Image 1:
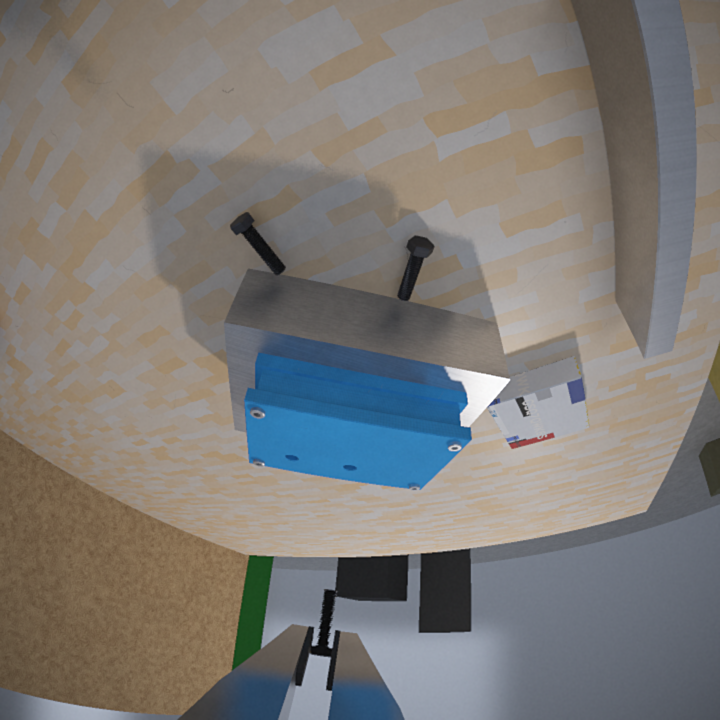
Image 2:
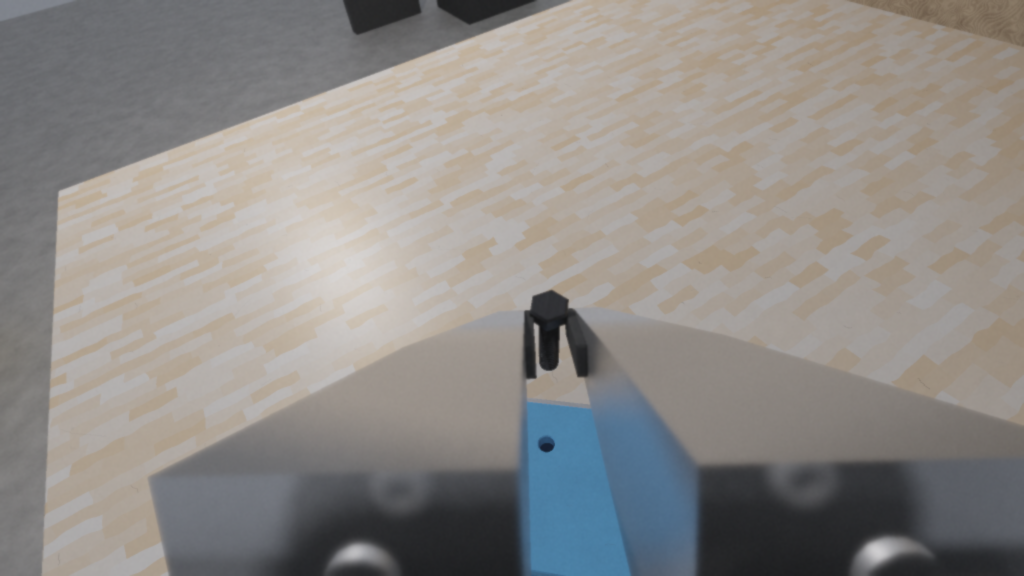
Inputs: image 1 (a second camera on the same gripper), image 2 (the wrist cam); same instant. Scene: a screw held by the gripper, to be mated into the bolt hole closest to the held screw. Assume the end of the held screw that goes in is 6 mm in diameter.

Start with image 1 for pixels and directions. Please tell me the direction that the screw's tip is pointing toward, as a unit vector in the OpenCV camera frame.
[0.11, -0.73, 0.67]
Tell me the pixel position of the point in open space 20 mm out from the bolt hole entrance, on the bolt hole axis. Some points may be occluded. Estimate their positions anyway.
(345,507)
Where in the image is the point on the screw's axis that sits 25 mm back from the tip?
(322,646)
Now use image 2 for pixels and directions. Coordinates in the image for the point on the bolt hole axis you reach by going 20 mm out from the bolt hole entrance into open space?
(544,420)
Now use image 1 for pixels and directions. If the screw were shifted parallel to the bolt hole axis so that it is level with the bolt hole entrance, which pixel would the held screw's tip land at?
(342,466)
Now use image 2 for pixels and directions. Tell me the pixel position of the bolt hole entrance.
(546,443)
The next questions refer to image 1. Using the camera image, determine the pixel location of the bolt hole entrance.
(349,468)
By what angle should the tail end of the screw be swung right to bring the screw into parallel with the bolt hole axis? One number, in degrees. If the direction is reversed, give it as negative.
2
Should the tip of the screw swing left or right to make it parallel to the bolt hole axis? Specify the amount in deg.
left, 2 degrees
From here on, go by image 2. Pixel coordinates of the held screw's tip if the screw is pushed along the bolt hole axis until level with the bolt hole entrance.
(554,445)
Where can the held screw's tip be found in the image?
(548,362)
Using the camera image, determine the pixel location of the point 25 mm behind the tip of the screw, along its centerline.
(549,314)
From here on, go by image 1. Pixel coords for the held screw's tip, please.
(330,590)
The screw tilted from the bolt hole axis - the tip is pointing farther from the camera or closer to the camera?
farther
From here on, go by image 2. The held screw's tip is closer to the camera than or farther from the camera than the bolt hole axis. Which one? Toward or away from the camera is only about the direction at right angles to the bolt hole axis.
closer
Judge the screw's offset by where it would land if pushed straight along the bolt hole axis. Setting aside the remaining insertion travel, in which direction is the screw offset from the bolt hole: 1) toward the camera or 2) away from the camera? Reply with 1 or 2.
1
